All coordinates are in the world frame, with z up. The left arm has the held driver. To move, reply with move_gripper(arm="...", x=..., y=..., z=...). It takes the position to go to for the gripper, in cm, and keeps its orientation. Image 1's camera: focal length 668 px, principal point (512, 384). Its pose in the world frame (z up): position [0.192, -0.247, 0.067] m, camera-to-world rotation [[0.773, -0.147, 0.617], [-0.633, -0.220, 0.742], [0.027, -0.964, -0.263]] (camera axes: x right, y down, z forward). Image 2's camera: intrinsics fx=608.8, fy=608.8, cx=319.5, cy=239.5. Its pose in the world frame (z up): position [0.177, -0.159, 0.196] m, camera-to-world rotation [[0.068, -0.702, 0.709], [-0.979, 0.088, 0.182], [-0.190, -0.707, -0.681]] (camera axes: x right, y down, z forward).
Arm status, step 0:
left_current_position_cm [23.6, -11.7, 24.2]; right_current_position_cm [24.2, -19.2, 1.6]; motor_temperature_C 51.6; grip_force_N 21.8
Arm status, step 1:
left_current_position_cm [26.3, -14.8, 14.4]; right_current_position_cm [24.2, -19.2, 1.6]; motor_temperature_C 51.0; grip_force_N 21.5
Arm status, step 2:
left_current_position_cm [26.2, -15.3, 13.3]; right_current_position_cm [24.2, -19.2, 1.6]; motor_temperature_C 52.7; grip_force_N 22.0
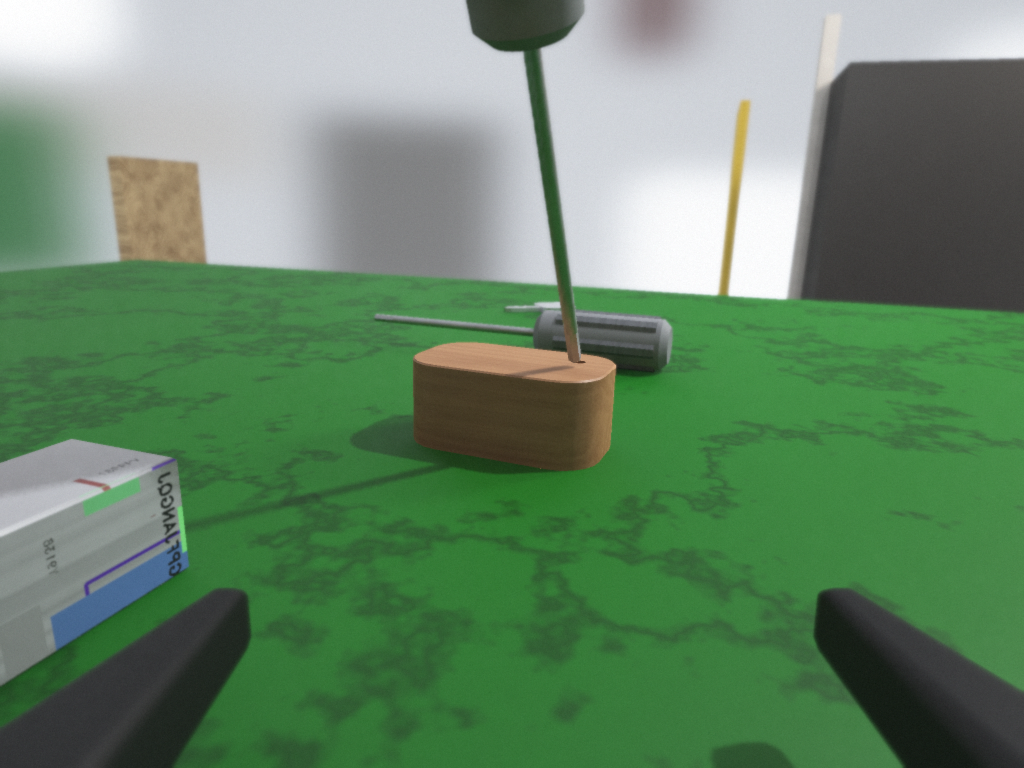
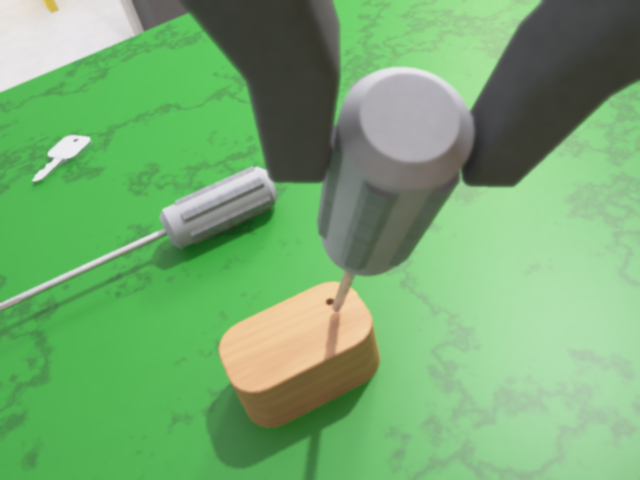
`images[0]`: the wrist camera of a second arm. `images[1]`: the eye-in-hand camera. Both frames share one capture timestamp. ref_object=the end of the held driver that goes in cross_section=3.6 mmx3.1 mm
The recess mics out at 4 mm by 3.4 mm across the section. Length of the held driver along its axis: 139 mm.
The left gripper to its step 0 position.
move_gripper(arm="left", x=23.6, y=-11.7, z=24.2)
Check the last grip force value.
22.0 N
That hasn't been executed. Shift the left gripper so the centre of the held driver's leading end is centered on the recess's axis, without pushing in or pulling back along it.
move_gripper(arm="left", x=26.7, y=-15.0, z=13.3)
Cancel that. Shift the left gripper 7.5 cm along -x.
move_gripper(arm="left", x=18.7, y=-15.3, z=13.3)
